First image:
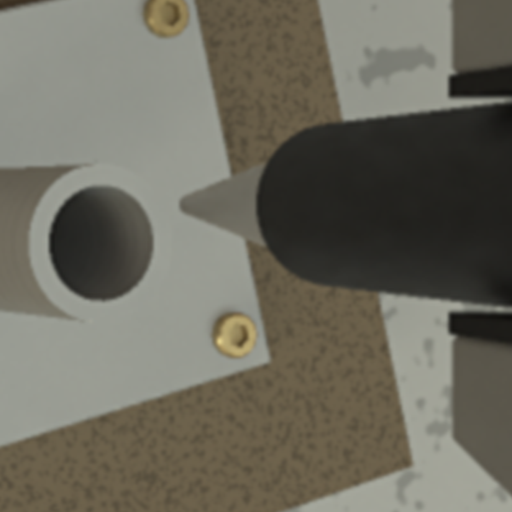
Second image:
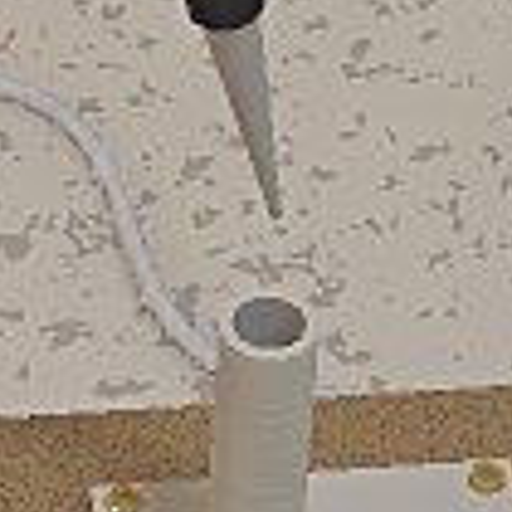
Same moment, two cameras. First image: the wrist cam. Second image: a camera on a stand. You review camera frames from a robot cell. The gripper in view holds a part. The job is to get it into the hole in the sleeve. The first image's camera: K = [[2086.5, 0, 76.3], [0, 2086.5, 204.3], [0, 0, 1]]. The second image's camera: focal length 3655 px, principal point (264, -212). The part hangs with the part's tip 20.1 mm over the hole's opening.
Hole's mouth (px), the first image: (101, 243)
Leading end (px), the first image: (188, 204)
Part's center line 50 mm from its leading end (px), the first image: (364, 204)
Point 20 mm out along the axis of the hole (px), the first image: (191, 246)
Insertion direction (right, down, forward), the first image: [-0.42, 0.00, 0.91]
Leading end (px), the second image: (276, 215)
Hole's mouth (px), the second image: (269, 323)
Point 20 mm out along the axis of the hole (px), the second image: (275, 232)
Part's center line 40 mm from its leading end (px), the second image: (231, 22)
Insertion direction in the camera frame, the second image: [-0.05, 0.81, 0.59]
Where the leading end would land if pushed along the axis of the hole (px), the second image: (269, 305)
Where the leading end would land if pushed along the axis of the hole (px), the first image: (98, 204)
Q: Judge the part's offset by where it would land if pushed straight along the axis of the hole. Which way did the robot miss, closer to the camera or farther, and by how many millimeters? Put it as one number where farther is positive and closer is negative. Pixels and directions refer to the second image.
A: +4 mm
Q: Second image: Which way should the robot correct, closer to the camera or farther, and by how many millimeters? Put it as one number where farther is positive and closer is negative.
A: -4 mm
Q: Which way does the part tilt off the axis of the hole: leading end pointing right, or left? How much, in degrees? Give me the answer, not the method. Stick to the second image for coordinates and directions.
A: Right, 13 degrees
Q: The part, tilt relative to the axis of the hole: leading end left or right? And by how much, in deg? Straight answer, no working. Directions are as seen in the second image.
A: Right, 13 degrees
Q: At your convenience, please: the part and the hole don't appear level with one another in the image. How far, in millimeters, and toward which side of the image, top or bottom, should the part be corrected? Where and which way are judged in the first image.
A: Toward the bottom, 4 mm
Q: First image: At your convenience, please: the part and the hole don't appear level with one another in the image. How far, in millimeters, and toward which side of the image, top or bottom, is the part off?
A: Toward the top, 4 mm
